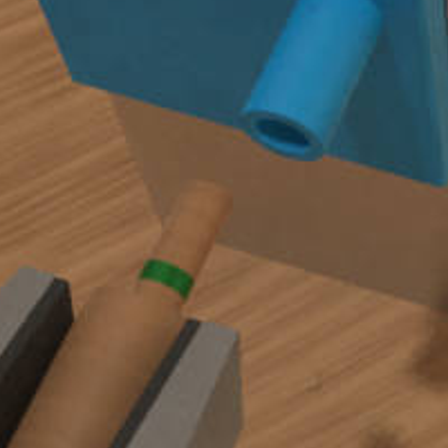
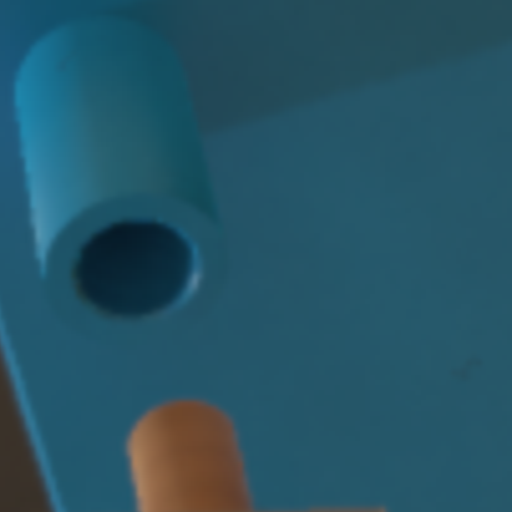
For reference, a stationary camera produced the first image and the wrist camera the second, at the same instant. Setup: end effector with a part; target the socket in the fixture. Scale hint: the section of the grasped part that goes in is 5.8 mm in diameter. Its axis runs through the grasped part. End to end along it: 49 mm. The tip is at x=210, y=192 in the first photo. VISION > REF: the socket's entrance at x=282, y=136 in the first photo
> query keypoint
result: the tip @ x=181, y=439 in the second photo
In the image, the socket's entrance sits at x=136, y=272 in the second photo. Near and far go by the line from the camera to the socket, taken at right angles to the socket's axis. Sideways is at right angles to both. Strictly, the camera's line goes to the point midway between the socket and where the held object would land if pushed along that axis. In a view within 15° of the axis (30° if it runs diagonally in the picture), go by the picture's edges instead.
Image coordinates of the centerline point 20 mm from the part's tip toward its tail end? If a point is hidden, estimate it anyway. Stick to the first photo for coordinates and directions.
x=130, y=351
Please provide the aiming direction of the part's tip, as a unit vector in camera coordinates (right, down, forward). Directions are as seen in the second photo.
[-0.18, -0.70, 0.70]
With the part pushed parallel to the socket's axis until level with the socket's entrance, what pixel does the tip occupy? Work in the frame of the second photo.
x=161, y=336
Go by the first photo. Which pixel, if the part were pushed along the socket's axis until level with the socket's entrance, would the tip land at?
x=243, y=126
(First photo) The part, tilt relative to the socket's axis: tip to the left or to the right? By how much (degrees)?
0 degrees
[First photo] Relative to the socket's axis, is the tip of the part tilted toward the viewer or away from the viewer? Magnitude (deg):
0 degrees
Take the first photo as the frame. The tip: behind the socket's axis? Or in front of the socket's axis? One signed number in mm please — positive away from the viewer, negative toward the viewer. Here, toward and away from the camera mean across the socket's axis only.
2.0
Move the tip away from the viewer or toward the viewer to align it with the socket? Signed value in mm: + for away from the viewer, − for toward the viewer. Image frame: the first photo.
-2.0
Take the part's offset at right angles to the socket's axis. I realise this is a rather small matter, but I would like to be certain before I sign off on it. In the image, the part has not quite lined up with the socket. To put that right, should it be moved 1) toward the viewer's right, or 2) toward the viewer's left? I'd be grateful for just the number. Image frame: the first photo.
1
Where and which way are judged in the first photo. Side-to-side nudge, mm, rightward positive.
4.5 mm
